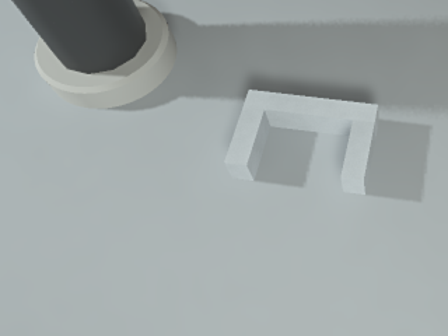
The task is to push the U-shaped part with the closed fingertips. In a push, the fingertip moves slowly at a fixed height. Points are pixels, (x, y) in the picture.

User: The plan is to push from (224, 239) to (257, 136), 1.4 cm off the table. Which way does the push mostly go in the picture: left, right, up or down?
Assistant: up

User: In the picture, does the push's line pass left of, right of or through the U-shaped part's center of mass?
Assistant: Left of it

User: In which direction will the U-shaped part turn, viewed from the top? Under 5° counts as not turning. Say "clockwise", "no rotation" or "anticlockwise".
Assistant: clockwise
